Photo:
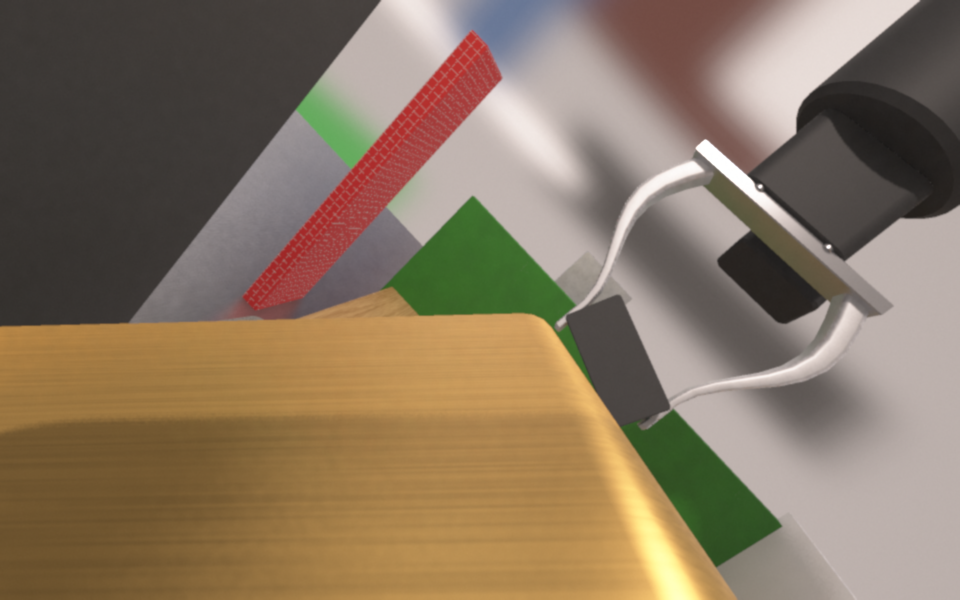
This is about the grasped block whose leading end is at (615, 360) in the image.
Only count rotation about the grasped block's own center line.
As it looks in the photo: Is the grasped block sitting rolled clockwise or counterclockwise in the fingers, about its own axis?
Clockwise

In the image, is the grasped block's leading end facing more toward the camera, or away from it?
Toward

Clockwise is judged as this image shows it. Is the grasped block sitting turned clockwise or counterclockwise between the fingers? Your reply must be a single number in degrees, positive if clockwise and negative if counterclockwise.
18

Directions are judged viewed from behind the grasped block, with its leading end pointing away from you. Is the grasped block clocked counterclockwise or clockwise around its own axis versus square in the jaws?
Counterclockwise

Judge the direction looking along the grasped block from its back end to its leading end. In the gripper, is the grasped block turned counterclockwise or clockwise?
Counterclockwise
